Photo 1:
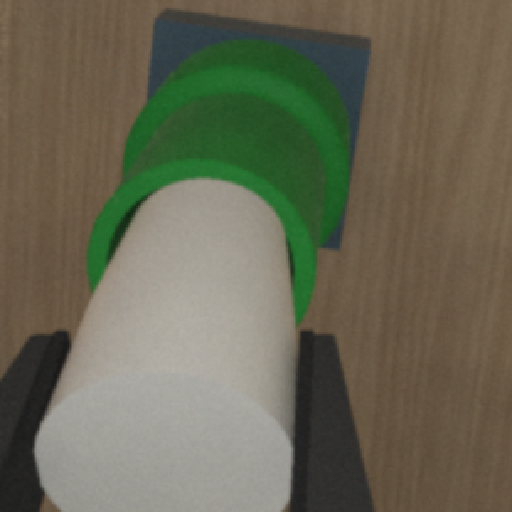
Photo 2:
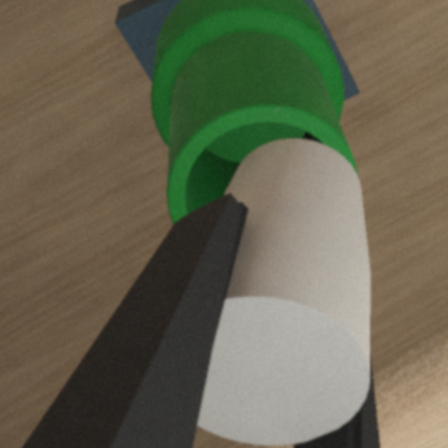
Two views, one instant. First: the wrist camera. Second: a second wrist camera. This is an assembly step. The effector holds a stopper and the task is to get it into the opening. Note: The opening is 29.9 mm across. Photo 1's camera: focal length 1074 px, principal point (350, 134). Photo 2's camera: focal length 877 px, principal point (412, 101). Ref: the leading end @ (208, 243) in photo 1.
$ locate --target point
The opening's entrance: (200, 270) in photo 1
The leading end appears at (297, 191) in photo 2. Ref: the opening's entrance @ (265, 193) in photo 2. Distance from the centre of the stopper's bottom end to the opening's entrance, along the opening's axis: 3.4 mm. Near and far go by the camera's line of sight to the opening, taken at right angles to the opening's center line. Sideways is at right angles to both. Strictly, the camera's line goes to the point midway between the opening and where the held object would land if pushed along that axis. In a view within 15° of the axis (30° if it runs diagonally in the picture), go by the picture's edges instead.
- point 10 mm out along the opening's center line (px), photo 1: (191, 295)
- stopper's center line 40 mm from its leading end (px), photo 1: (171, 439)
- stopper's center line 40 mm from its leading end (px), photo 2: (267, 352)
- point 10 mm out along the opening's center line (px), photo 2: (269, 219)
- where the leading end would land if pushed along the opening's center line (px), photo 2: (295, 183)
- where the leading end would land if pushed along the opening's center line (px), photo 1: (211, 235)
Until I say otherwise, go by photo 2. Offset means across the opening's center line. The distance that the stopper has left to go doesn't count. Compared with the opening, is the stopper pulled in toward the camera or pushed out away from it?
Pulled in
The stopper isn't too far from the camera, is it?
No, it isn't.
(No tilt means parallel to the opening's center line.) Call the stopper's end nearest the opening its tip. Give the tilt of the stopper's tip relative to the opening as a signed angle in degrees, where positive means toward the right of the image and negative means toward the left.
+14°
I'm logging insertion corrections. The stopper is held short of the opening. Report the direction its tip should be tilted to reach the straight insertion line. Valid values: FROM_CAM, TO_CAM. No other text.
FROM_CAM
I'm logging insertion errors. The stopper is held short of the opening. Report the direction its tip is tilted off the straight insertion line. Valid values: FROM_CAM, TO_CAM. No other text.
TO_CAM
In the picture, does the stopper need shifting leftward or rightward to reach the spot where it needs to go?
It needs shifting leftward.
